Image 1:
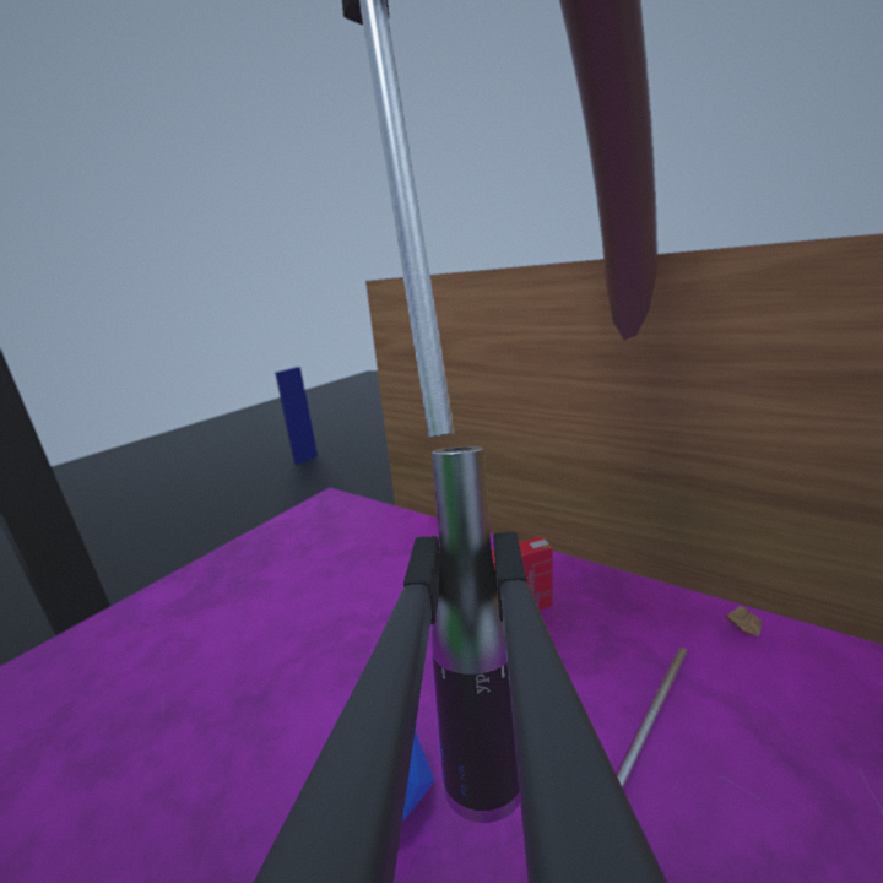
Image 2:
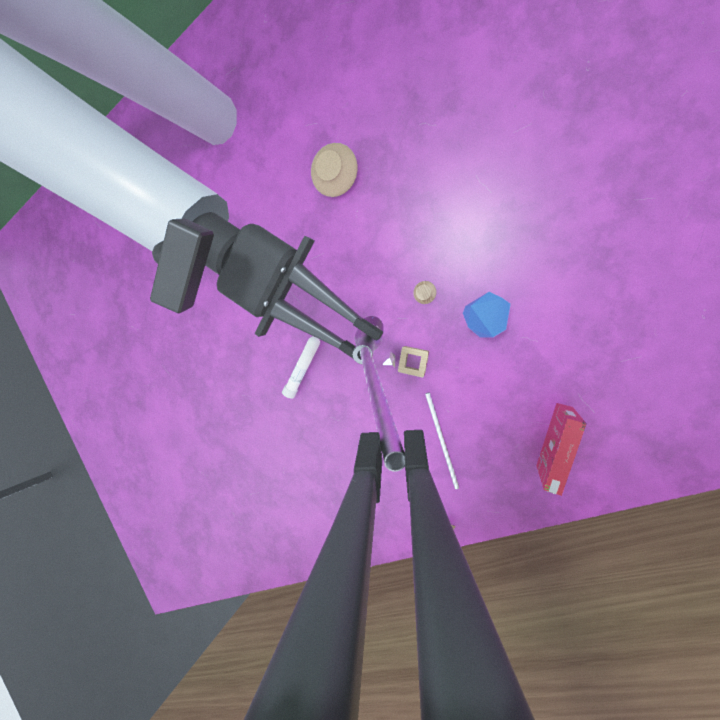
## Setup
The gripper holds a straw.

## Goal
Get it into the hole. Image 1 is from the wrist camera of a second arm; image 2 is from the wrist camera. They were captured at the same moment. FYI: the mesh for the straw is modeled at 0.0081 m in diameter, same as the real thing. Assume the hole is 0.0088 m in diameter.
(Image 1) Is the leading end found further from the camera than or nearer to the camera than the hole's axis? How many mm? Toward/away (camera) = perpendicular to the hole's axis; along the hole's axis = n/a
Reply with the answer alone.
further, 0.5 mm
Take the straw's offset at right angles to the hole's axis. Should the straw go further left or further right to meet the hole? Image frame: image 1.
right
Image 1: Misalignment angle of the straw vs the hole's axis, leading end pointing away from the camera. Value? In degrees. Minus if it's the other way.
-7.5
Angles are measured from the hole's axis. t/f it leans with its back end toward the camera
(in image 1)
false
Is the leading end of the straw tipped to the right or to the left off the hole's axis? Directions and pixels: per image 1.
right
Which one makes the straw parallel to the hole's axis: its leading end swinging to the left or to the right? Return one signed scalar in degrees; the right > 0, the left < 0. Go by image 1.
-4.7
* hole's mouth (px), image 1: (457, 449)
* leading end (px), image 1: (442, 434)
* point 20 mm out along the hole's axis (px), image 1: (452, 382)
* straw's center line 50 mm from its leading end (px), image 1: (416, 272)
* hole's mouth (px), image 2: (362, 355)
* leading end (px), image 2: (365, 352)
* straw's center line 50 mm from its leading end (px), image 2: (370, 371)
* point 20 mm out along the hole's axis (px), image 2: (360, 362)
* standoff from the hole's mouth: 4.6 mm
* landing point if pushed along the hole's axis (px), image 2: (365, 350)
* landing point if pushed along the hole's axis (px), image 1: (443, 450)
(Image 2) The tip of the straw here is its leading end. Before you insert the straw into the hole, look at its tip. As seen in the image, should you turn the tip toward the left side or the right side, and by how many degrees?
The right side, 8.1 degrees
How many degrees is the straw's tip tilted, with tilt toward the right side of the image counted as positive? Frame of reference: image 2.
-8.1°
